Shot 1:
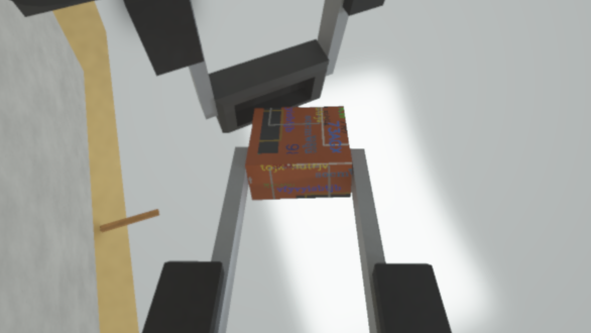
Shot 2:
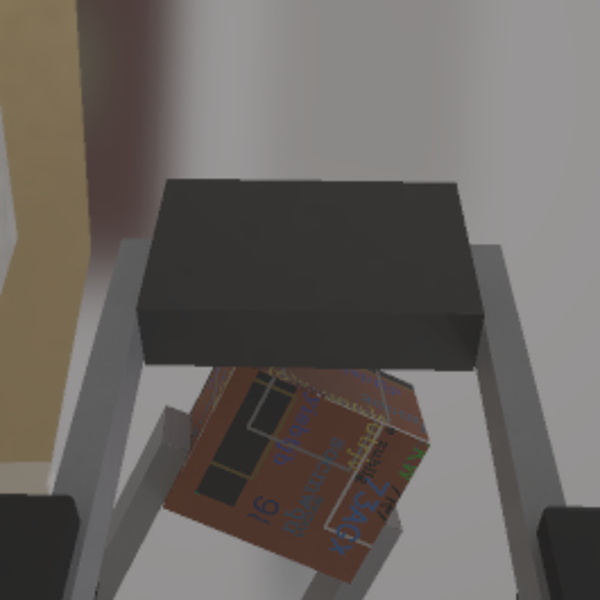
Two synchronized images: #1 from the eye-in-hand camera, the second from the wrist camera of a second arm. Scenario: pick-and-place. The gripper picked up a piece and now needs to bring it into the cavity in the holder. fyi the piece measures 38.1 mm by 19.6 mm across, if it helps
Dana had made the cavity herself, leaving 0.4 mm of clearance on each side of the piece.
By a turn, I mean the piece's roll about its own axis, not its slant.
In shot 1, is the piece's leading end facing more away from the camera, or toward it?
away
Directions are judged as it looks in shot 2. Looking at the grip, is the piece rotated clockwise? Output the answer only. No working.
yes
